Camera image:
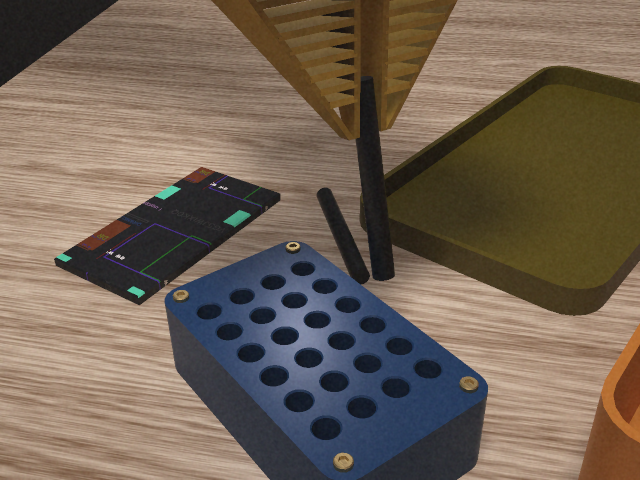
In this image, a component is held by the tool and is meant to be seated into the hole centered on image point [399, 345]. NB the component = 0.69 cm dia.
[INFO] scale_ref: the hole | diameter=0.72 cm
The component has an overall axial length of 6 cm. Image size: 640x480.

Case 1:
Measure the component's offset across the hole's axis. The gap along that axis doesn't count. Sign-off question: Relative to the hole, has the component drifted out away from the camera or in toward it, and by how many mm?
Out away from the camera, 25.9 mm
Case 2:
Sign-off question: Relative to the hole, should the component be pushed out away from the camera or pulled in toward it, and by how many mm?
In toward the camera, 25.9 mm
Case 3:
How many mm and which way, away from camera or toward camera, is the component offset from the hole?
25.9 mm away from the camera.
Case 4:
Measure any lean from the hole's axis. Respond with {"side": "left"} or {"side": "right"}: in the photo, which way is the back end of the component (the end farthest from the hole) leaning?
{"side": "left"}
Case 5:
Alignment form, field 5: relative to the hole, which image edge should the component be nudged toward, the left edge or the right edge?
Right edge
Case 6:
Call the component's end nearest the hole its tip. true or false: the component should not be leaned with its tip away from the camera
false
